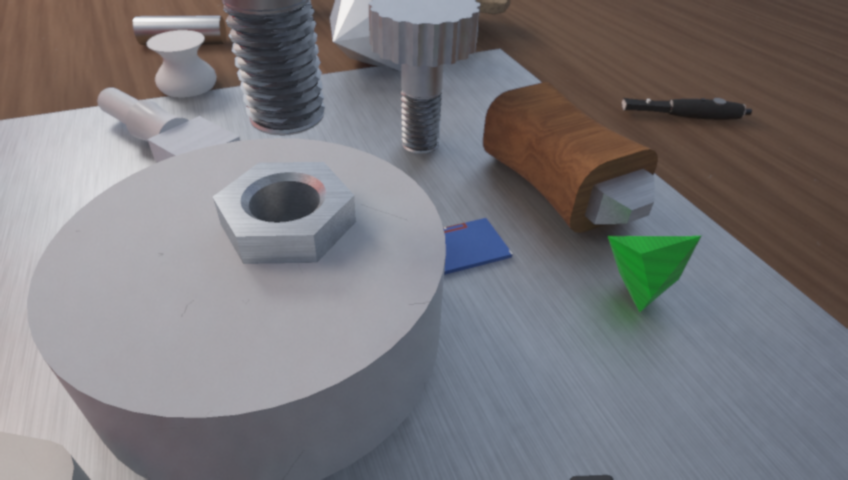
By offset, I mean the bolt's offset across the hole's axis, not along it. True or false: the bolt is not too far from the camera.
True
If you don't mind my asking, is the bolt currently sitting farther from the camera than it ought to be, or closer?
closer
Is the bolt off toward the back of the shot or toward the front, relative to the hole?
Toward the front
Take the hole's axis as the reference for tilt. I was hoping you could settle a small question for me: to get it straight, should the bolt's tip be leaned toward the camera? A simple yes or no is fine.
Yes
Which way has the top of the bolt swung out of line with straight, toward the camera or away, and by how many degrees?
Toward the camera, 2°
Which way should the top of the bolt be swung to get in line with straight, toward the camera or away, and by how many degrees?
Away from the camera, 2°
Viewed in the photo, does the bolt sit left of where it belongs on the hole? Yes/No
No
